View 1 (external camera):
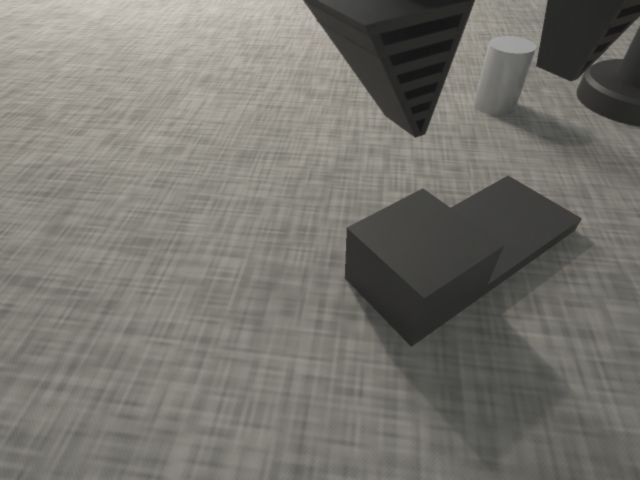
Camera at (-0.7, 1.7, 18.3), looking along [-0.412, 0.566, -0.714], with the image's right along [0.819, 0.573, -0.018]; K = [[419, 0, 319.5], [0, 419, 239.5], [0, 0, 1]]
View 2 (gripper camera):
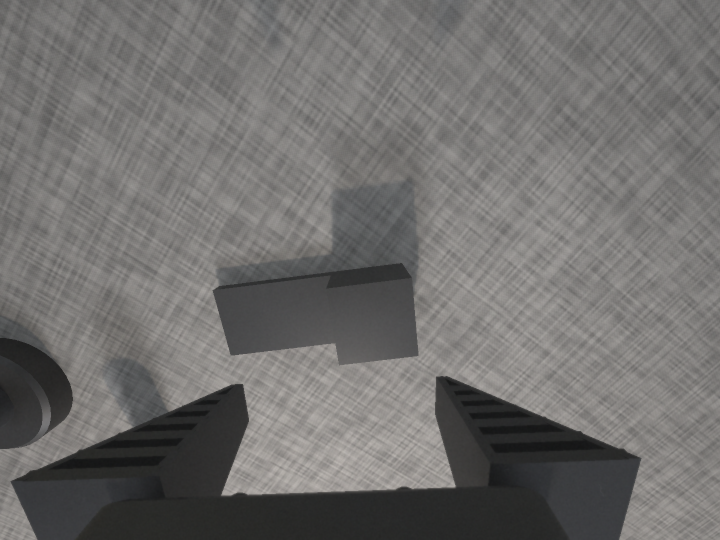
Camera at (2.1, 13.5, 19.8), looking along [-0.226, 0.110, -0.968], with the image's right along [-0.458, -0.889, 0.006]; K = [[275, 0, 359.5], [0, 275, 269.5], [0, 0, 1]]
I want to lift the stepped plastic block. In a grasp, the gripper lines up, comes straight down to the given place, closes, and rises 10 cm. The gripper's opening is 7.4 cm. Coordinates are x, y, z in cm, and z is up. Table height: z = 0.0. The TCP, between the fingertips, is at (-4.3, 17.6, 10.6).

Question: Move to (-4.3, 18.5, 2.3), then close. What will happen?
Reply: A finger hits the stepped plastic block on the way in.

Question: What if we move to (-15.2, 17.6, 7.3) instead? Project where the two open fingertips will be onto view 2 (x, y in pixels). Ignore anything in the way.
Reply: (369, 500) and (492, 495)

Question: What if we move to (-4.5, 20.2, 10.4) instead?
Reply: (198, 427) and (378, 420)

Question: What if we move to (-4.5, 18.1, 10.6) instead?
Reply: (239, 410) and (426, 403)

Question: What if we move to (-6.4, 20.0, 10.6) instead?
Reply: (225, 462) and (402, 455)
